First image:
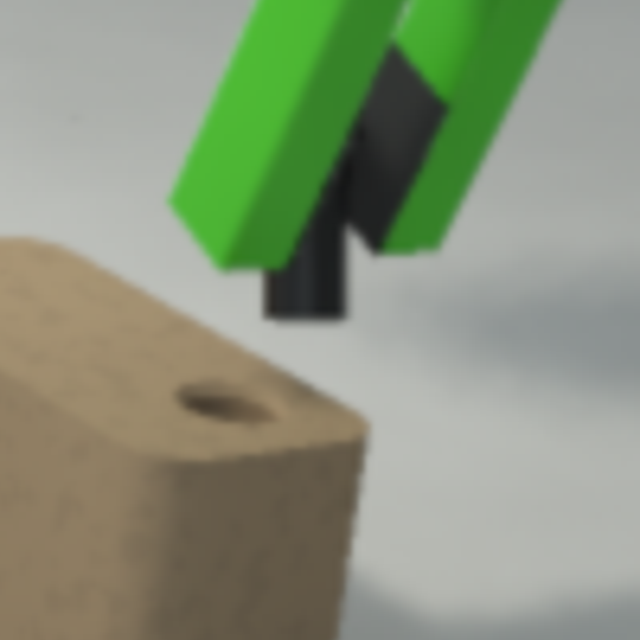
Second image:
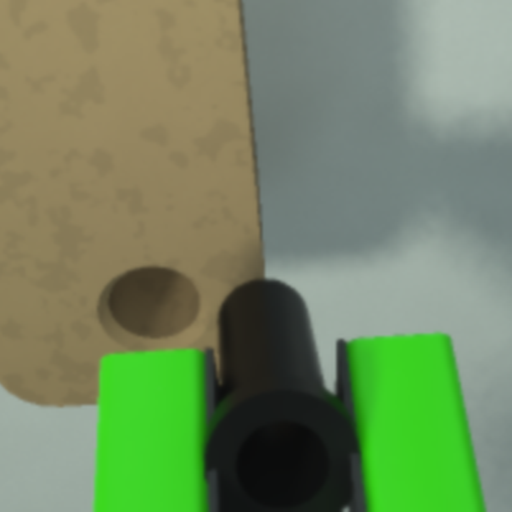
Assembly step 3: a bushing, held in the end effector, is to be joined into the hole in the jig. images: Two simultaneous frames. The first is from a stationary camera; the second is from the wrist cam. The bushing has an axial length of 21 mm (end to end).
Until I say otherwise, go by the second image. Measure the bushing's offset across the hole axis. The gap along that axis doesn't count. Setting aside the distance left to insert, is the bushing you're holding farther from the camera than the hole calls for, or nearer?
Nearer
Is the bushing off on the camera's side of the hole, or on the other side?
the camera's side
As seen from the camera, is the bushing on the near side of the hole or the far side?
near
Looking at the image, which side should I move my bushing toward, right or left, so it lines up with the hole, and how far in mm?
Left, 11 mm
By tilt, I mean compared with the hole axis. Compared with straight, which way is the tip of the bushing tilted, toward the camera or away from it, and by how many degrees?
Away from the camera, 16°
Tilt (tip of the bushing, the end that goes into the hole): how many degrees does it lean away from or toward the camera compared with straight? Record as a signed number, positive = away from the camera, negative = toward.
16°
